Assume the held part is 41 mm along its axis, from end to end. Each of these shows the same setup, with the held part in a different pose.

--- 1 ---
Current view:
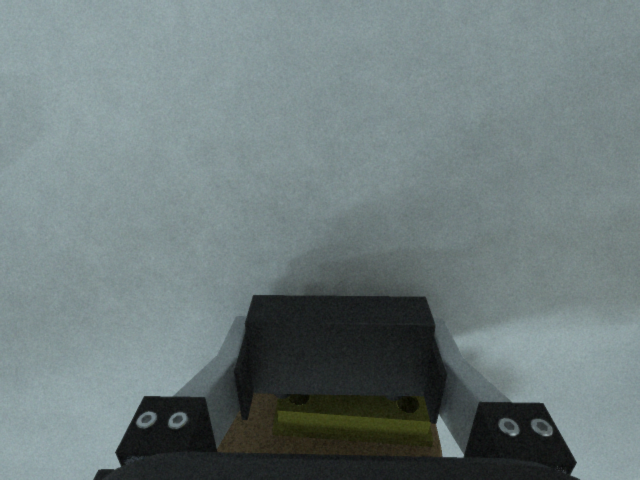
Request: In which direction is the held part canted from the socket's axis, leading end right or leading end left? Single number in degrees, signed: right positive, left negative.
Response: 2

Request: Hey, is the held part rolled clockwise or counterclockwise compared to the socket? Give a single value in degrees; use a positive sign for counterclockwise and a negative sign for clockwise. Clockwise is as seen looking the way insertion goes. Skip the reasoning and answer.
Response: 2

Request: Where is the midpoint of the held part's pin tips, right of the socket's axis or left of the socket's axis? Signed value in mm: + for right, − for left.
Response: -6.3

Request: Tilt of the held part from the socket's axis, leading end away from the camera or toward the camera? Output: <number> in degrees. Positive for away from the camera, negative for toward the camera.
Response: 0
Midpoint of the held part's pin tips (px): [337, 392]

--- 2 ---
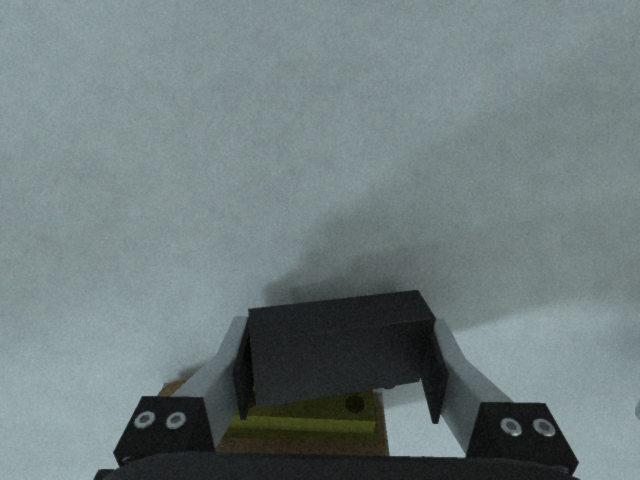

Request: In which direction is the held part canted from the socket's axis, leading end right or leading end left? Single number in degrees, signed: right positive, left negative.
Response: 0

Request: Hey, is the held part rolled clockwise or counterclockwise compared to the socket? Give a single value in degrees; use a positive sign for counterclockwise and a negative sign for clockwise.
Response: 13

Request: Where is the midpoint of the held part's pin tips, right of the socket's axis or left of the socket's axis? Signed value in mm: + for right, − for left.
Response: 12.7

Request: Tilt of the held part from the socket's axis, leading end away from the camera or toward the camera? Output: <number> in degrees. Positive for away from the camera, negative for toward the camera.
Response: 0
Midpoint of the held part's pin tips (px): [335, 390]

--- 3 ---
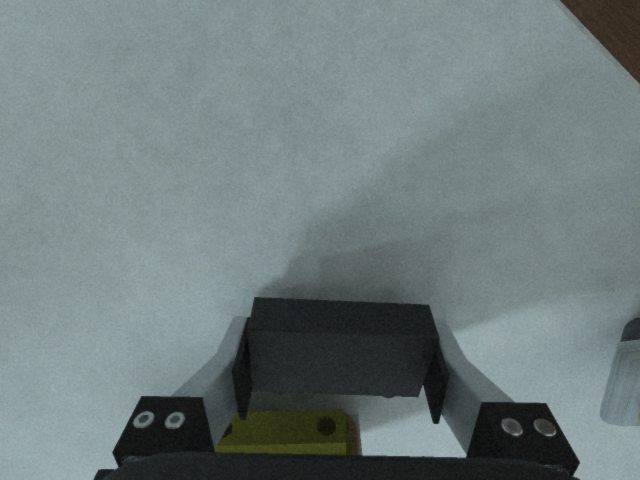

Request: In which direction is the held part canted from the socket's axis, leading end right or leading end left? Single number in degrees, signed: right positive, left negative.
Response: -4

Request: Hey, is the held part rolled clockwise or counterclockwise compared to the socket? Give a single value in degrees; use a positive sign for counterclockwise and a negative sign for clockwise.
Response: 0

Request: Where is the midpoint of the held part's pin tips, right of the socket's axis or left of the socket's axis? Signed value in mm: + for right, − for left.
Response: 24.6

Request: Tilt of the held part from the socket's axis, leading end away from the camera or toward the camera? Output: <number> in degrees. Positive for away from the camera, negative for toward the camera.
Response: 8
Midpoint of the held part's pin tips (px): [333, 388]

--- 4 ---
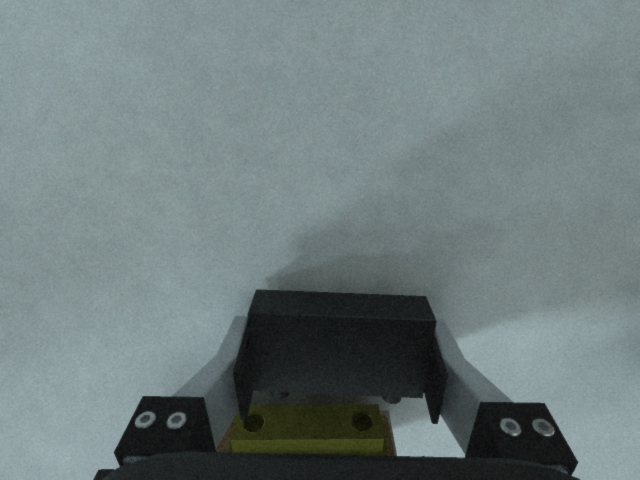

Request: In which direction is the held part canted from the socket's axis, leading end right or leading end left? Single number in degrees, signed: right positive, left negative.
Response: -2

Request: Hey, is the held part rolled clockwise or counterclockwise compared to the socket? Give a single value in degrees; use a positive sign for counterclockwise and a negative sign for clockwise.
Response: -2

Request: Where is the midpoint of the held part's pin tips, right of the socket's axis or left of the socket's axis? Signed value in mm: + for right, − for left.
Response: 10.9

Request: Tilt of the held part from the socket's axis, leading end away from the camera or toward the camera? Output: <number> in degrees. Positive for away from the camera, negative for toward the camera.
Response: -5
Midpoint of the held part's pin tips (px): [335, 395]

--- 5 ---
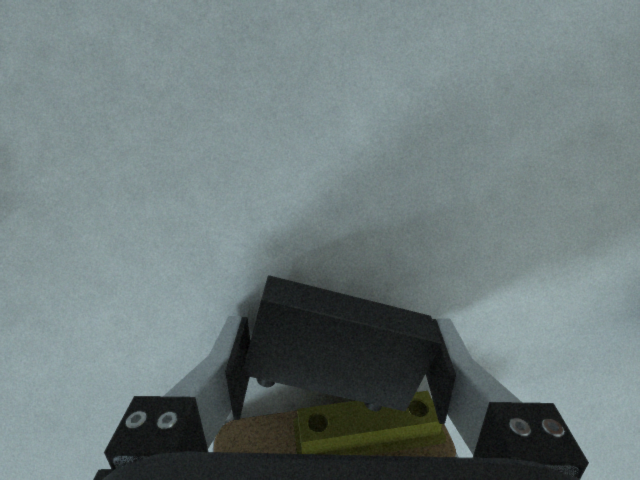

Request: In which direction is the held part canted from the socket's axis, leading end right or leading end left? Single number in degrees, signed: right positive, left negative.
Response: -16

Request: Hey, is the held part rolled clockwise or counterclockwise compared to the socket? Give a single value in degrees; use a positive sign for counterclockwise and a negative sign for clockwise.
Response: -11

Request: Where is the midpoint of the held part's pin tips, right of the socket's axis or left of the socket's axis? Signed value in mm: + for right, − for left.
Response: -19.5

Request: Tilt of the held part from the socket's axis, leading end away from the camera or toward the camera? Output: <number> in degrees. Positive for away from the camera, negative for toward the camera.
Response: -4
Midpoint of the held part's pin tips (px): [319, 392]

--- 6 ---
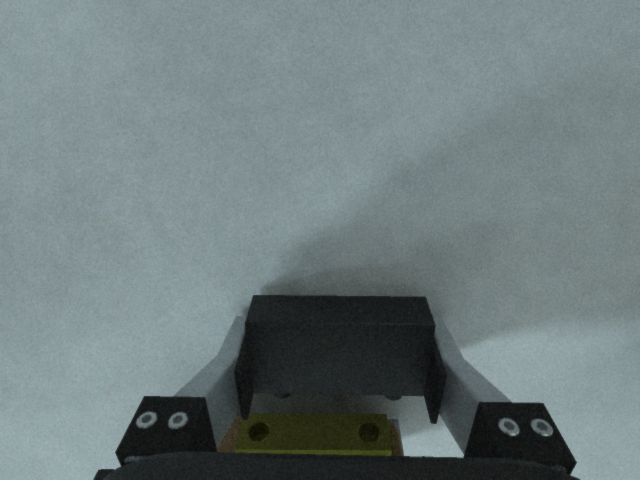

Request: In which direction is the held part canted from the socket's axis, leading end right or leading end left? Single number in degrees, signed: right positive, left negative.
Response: -1

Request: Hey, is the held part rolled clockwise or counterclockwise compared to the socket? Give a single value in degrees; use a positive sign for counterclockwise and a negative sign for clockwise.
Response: 0

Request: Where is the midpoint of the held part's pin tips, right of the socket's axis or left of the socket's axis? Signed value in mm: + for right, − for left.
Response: 9.8

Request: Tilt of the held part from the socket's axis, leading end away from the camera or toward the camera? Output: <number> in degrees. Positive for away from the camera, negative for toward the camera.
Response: 0
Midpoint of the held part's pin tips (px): [337, 392]

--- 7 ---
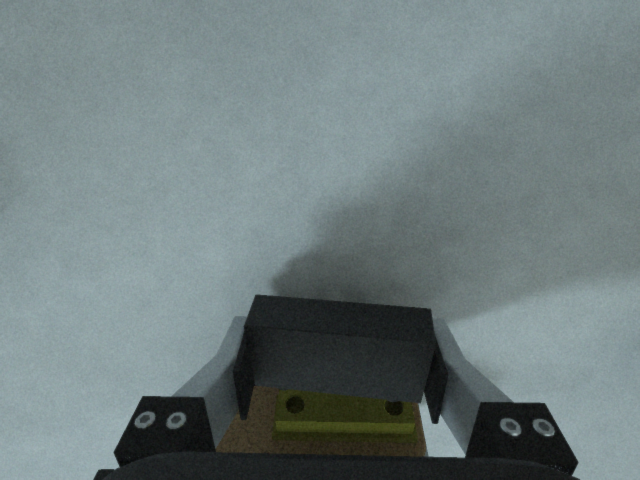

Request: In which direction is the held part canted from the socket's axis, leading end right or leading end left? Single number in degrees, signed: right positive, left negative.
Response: 0

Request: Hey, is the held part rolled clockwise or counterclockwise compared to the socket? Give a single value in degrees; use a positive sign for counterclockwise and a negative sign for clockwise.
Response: -6

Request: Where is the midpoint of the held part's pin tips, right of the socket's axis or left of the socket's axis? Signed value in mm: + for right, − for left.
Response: -3.1

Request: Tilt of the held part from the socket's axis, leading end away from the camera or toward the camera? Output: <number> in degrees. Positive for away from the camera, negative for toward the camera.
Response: 0
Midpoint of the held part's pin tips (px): [337, 388]

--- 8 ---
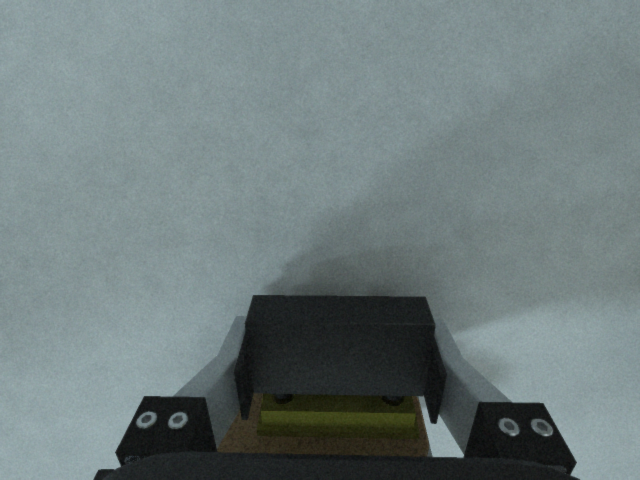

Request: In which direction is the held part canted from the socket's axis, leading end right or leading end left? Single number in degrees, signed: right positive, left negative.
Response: 0

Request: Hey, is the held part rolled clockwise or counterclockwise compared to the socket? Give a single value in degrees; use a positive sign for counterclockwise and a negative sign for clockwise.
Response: 0

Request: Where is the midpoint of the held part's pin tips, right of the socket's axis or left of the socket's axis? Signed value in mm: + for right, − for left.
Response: 0.0

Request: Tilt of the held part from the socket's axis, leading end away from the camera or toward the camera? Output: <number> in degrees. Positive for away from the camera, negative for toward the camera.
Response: 0
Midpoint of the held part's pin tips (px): [337, 392]
